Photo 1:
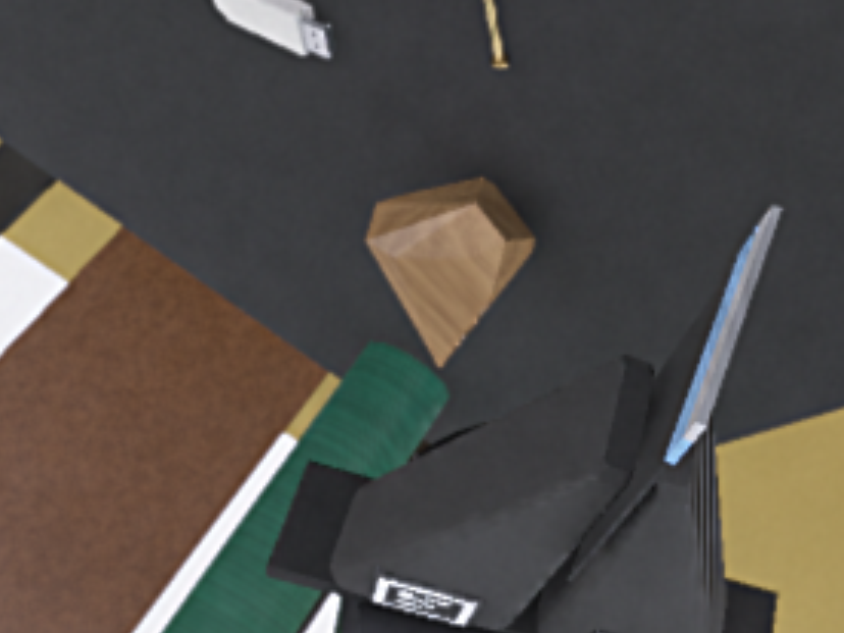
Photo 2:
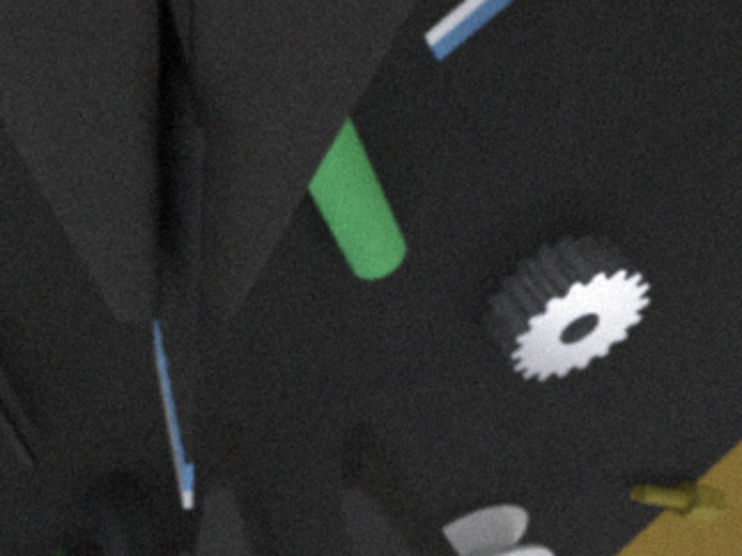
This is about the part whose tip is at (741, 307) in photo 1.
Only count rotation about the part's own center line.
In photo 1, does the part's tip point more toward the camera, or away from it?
Toward
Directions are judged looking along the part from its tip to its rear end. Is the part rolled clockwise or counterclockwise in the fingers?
Clockwise
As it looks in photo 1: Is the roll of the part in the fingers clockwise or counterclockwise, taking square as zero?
Clockwise
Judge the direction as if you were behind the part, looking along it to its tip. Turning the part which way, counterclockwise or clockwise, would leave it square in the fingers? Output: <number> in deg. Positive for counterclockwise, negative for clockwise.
-9
